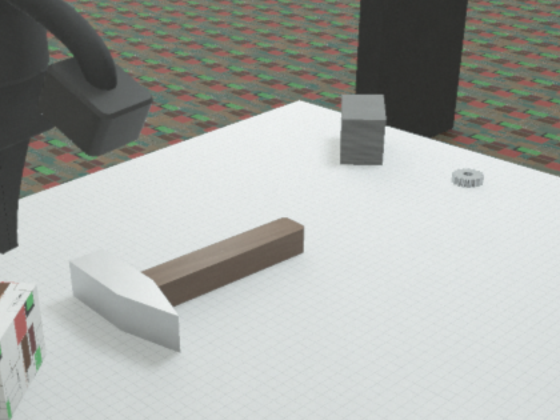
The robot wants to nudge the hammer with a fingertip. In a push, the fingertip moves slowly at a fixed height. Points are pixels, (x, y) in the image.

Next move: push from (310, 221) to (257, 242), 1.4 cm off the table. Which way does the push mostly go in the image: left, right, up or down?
left

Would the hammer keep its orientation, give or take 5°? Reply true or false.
true
